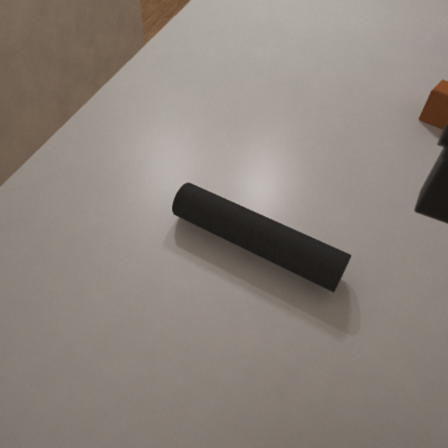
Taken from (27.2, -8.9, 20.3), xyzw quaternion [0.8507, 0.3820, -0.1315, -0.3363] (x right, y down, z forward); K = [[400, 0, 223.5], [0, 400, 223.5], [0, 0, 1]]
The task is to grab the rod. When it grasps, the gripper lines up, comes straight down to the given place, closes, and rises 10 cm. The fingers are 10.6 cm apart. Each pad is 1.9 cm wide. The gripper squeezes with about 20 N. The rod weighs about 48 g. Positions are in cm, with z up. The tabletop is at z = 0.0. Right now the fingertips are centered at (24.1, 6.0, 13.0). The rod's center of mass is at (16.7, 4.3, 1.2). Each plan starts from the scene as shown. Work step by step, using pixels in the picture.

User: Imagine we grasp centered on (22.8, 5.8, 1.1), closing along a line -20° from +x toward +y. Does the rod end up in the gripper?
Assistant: Open fingertips: (303, 219) and (409, 365)
Their height above the table: 1.1 cm
Way in: clear.
The fingers overlap it by 1.4 cm from their tips.
They only catch its edge, so the first finger pushes it aside.
Answer: No.

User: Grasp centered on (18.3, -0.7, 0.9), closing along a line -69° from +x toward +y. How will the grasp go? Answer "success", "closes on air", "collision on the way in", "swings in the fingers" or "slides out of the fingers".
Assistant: Open fingertips: (162, 381) and (251, 234)
Their height above the table: 0.9 cm
Way in: a finger hits the rod at (240, 212).
Answer: collision on the way in
